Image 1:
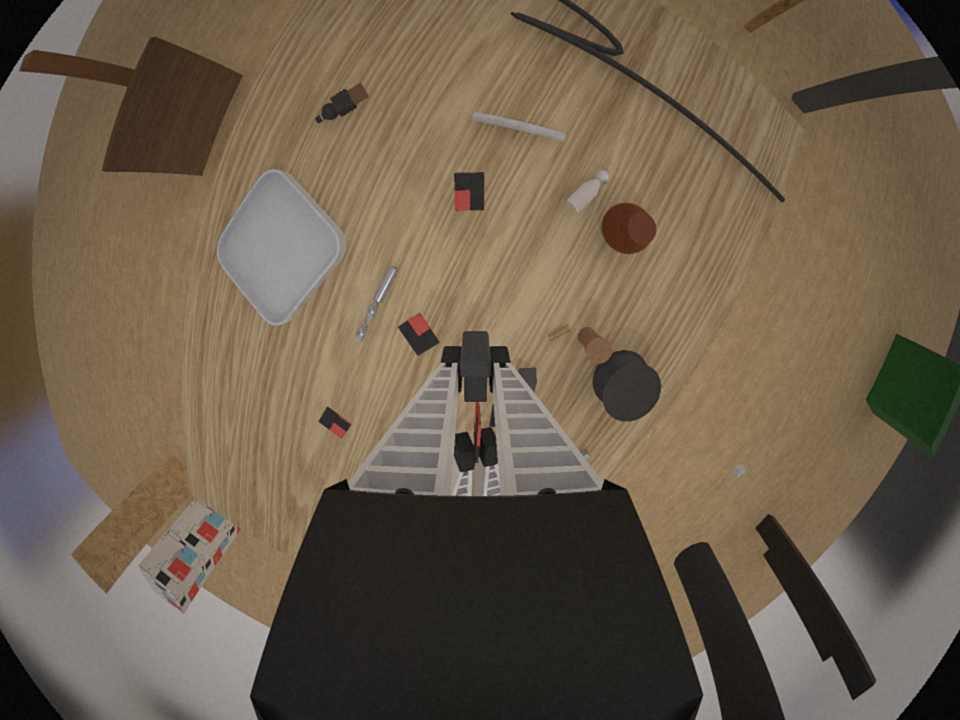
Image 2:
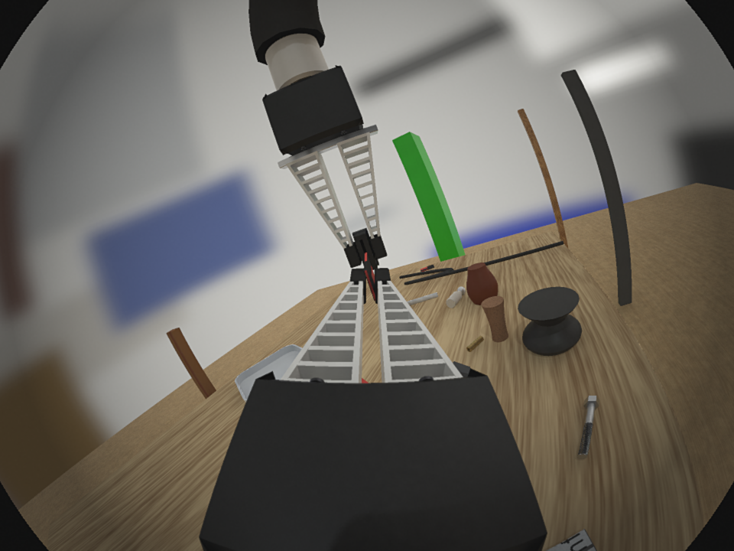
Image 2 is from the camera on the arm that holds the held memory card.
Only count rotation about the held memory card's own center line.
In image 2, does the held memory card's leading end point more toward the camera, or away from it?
Away
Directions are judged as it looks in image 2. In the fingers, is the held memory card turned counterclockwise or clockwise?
Counterclockwise
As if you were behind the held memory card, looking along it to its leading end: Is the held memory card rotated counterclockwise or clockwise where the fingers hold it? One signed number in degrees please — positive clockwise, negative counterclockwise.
-16.1
